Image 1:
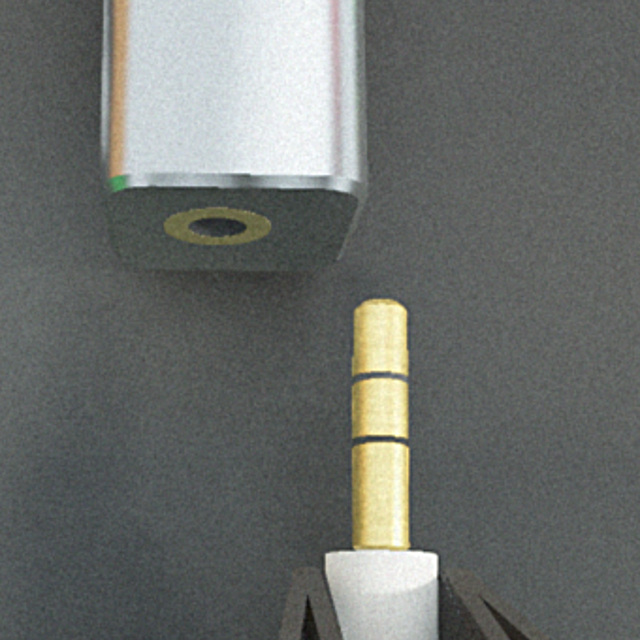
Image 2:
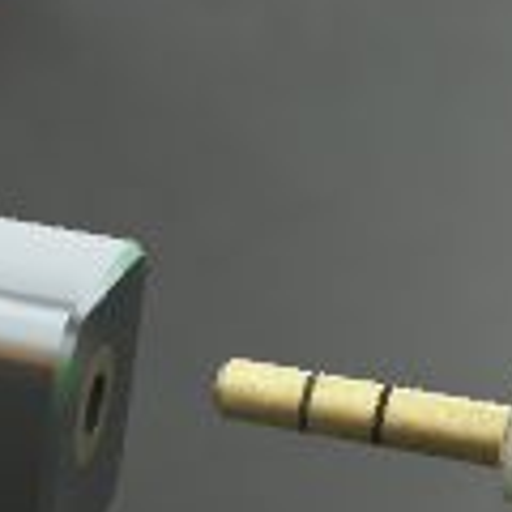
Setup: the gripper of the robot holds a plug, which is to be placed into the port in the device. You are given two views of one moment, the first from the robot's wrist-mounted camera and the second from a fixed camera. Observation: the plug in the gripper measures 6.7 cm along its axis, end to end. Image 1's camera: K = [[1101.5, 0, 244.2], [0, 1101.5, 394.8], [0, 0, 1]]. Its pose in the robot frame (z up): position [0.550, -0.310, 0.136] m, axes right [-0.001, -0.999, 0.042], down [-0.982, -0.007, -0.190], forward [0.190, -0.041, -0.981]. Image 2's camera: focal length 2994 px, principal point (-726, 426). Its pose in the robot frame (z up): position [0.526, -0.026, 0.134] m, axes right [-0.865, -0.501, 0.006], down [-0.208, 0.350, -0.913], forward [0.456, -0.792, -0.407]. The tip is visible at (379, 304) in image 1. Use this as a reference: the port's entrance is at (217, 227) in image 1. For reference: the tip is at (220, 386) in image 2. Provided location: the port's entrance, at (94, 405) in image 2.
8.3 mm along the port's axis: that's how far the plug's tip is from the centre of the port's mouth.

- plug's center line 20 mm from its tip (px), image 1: (380, 469)
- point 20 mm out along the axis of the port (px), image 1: (216, 393)
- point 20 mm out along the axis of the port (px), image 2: (293, 446)
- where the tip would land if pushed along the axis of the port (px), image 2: (142, 370)
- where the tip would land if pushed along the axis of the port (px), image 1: (378, 238)

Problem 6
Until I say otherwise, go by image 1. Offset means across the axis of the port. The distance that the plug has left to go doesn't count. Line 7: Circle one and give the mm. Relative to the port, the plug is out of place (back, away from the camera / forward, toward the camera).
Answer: Back, away from the camera, 5.1 mm

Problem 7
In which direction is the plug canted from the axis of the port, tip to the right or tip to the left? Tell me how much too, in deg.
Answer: right, 1 degree

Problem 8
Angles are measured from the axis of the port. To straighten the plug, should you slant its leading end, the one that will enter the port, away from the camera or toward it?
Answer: toward

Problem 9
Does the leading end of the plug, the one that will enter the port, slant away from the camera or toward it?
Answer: away

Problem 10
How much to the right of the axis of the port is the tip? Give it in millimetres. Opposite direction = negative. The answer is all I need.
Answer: 19.3

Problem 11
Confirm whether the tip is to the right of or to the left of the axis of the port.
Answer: right

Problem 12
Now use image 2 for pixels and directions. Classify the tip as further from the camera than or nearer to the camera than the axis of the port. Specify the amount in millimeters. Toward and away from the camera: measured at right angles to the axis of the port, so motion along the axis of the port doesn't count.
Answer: further, 19.4 mm

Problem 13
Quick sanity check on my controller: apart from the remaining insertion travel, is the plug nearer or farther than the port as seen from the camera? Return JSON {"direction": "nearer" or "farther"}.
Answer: {"direction": "farther"}
